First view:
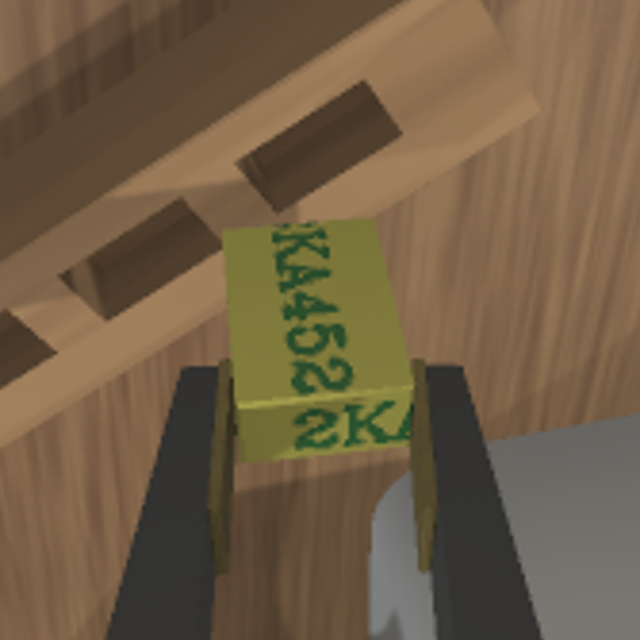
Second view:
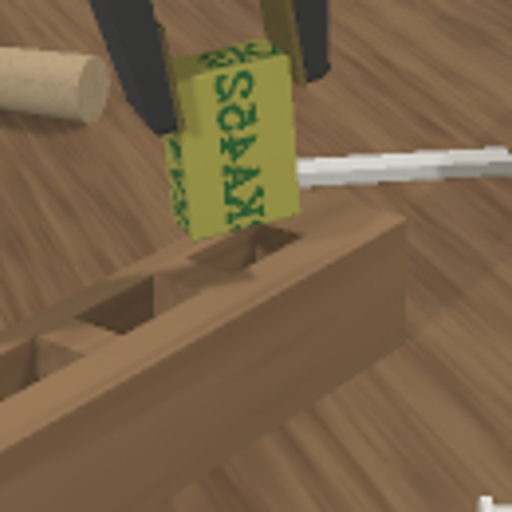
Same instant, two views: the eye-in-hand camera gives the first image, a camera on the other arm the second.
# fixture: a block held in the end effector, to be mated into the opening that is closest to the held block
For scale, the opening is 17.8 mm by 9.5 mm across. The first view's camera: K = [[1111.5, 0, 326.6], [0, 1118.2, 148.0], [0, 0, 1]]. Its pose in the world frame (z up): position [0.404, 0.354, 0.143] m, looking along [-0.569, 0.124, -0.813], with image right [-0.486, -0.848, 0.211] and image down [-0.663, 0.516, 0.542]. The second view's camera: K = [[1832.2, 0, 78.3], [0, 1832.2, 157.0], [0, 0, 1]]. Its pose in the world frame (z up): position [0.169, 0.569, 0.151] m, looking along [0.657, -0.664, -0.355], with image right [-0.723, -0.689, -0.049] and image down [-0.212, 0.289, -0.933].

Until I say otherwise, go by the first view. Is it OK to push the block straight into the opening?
Not yet. Swing the block's rear end 5° right, pivoting on its leading end. Twist it 30° counterclockwise, as seen from its rear end. Shift the block 6 mm right and 6 mm closer to the camera. Then guide it straight in.
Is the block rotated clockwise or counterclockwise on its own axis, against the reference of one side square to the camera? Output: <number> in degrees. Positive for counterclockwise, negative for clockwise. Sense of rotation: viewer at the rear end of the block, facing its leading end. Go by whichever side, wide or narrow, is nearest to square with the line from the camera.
-6
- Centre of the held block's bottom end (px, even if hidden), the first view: (298, 250)
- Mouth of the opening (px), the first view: (319, 148)
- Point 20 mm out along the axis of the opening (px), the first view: (360, 256)
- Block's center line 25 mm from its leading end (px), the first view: (326, 426)
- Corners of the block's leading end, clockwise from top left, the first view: (225, 230), (368, 217), (367, 269), (229, 281)
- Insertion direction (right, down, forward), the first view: [-0.21, -0.54, 0.81]
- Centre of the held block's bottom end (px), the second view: (236, 217)
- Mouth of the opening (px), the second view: (245, 247)
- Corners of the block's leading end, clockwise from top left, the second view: (176, 220), (276, 195), (297, 215), (194, 241)
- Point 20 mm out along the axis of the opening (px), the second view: (243, 123)
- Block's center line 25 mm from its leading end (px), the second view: (222, 59)
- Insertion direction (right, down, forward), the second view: [0.05, 0.93, 0.36]
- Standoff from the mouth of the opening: 8 mm
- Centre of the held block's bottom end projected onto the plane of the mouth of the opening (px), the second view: (237, 270)
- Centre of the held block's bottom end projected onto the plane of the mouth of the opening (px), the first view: (284, 206)
